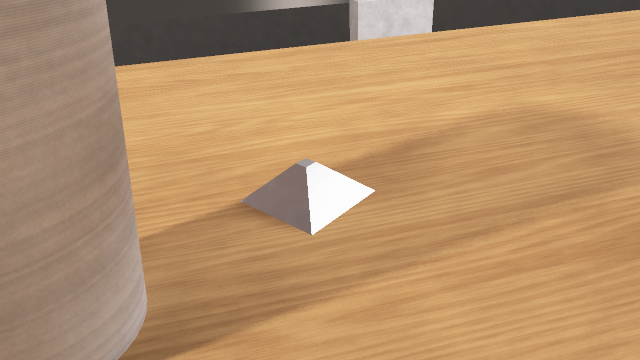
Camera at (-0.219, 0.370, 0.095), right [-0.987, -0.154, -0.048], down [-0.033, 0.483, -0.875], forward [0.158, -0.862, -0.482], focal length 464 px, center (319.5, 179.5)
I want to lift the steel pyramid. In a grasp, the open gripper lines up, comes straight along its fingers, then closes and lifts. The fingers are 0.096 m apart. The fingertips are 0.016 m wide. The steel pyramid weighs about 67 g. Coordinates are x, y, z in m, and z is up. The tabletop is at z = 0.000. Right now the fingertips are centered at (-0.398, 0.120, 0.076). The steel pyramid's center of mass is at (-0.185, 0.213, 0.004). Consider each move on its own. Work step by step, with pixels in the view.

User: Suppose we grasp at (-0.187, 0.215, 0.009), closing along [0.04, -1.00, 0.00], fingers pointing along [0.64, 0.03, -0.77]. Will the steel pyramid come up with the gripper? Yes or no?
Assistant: Open fingertips: (289, 254) and (324, 129)
Their height above the table: 0.009 m
Way in: clear.
The fingers overlap it by 0.007 m from their tips.
They meet a corner or a slope.
That's too steep for friction to hold.
Answer: No

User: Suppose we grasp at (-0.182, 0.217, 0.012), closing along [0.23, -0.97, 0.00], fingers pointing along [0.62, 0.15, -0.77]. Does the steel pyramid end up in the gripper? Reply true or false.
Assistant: Open fingertips: (293, 126) and (304, 250)
Their height above the table: 0.012 m
Way in: clear.
The fingers overlap it by 0.007 m from their tips.
They meet a corner or a slope.
That's too steep for friction to hold.
Answer: false
